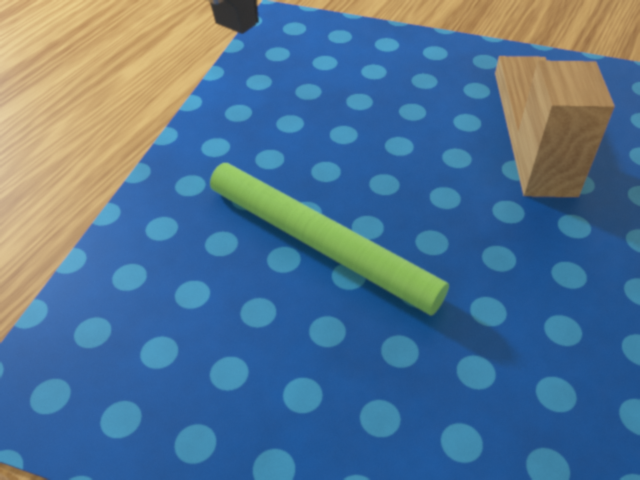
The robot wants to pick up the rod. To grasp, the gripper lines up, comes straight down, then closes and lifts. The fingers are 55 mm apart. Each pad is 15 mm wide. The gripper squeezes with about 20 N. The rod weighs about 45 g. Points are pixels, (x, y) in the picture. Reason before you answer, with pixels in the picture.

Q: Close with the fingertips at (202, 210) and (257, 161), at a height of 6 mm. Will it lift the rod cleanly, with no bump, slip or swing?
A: Way in: clear.
The fingers overlap it by 13 mm from their tips.
Width at the pads: 19 mm
Once gripped, the pads press on it head-on.
Weight: about 45 g
Center of mass: (321, 233), 75 mm horizontally from the middle of where it's gripped
The pads can hold that.
Answer: Yes
